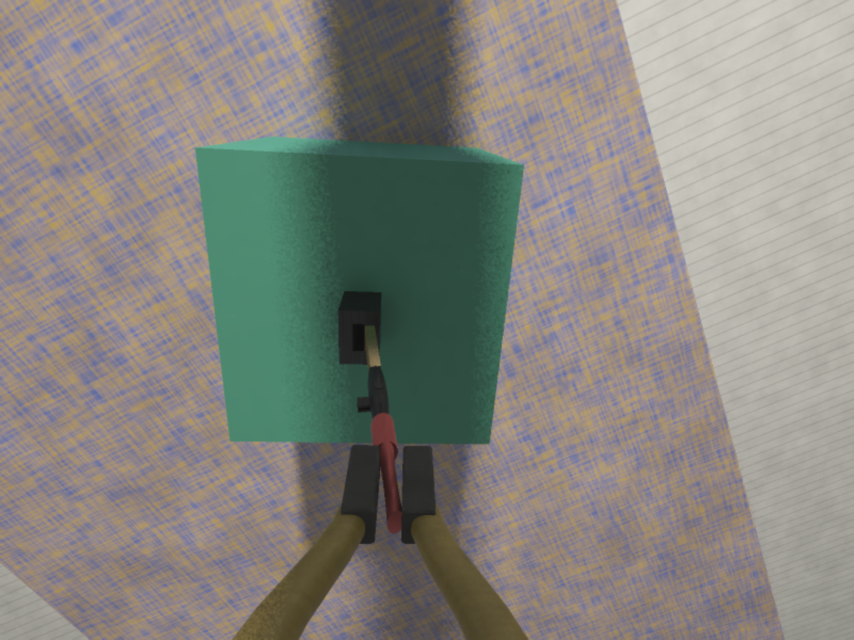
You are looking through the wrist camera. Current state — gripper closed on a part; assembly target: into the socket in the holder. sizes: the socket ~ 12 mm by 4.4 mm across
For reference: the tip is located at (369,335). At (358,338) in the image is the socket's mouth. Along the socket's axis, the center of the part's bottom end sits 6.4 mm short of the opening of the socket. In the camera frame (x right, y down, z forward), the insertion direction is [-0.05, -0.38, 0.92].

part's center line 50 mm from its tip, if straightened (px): (360,404)
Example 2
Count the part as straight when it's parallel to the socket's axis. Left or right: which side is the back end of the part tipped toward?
Right
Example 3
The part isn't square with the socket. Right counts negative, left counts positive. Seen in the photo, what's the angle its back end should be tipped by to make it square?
11°
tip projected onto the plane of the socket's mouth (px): (370,329)
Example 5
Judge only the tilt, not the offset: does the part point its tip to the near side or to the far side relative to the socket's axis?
near side
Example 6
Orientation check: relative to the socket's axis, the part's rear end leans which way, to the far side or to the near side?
far side
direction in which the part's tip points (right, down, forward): [-0.18, -0.66, 0.73]
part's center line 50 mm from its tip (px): (384,442)
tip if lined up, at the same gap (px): (357,344)
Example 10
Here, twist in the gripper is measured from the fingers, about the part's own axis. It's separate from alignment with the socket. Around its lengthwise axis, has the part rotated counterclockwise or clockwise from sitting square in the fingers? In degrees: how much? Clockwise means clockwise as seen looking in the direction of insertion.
clockwise, 1°
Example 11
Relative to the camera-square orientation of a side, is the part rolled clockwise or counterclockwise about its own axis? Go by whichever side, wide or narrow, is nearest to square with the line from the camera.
clockwise
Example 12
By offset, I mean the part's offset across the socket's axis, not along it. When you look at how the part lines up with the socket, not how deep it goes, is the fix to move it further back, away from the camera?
Yes
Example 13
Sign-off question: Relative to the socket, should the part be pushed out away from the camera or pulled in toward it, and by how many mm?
Out away from the camera, 4.7 mm
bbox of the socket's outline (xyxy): [353, 324, 364, 351]
